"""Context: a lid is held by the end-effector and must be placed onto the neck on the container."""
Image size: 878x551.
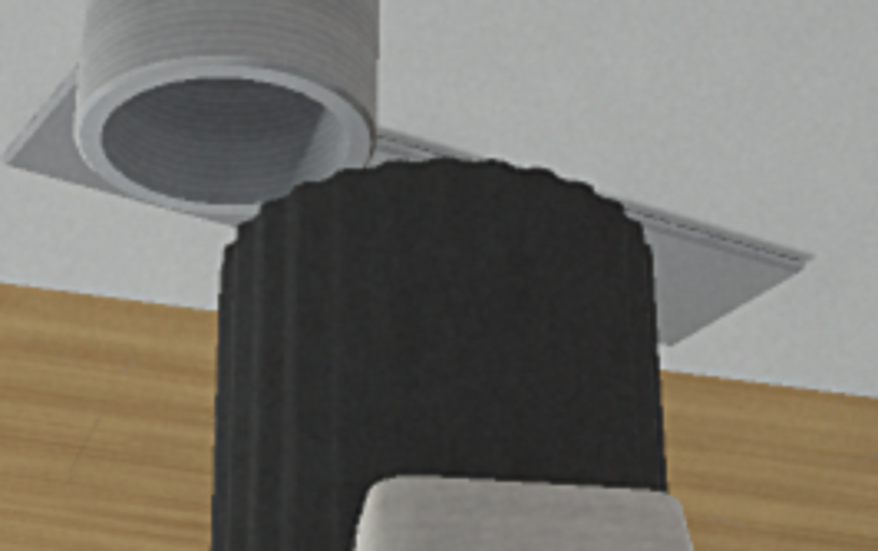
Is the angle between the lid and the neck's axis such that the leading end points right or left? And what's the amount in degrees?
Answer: 1° left

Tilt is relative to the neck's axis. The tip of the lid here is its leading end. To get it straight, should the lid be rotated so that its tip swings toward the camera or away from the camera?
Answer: Toward the camera

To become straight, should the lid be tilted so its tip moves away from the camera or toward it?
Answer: It should be tilted so its tip moves toward the camera.
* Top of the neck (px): [224, 144]
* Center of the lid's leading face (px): [432, 272]
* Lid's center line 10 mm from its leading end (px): [435, 455]
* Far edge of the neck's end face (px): [228, 217]
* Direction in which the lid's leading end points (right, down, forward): [0.07, -0.90, 0.43]
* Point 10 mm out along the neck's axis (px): [215, 321]
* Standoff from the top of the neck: 7 mm
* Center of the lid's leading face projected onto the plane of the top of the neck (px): [433, 157]
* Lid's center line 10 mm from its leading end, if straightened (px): [431, 459]
